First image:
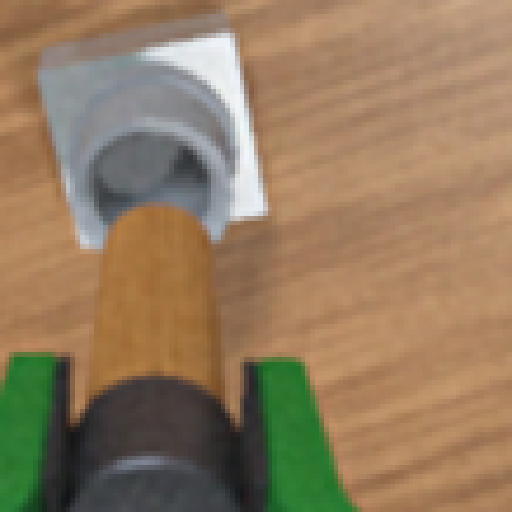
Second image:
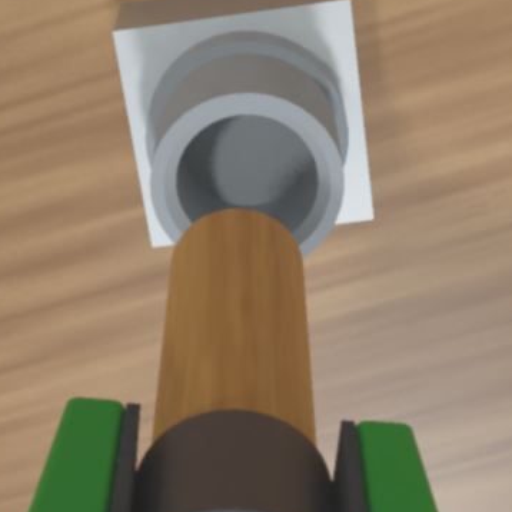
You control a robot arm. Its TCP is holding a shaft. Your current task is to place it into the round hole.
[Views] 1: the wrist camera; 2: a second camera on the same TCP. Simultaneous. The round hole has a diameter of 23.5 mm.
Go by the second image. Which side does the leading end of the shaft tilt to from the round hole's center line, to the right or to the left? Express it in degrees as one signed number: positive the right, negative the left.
0
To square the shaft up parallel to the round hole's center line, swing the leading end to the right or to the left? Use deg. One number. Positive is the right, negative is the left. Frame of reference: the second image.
0
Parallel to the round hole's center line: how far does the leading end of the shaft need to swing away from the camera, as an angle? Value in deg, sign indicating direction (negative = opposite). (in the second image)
0
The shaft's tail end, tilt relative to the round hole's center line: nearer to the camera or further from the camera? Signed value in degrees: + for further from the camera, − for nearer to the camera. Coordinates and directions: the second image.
0
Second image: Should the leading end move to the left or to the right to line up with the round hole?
Right
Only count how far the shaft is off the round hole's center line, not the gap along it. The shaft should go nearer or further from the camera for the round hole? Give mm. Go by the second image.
Nearer, 1.3 mm.
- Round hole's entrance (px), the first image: x=151, y=195
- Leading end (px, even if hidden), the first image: x=158, y=250
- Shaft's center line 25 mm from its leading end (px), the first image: x=157, y=319
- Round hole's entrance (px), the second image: x=247, y=186
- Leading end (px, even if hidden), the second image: x=237, y=264
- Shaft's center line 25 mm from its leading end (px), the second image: x=235, y=345
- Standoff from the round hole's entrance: 27.1 mm
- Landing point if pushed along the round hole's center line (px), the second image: x=238, y=193
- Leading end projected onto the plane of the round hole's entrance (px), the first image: x=159, y=189
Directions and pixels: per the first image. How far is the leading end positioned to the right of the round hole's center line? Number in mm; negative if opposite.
1.4
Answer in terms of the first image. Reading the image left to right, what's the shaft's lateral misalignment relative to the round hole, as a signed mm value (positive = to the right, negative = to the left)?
+1.4 mm
